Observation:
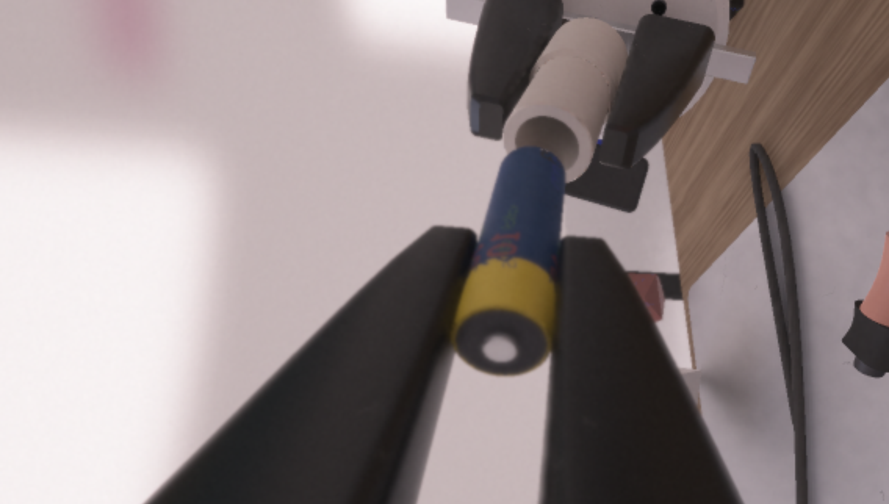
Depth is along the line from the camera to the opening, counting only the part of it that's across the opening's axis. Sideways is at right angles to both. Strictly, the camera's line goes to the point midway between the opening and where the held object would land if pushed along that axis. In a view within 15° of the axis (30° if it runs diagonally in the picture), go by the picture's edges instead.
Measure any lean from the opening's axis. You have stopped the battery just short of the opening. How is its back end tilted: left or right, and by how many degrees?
Right, 7°
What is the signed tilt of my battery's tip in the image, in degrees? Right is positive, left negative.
-7°
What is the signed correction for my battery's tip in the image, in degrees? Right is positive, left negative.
7°
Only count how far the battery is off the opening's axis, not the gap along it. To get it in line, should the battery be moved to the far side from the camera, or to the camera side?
To the camera side, 1.7 mm.
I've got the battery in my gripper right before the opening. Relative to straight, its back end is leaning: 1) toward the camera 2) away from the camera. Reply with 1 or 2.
1
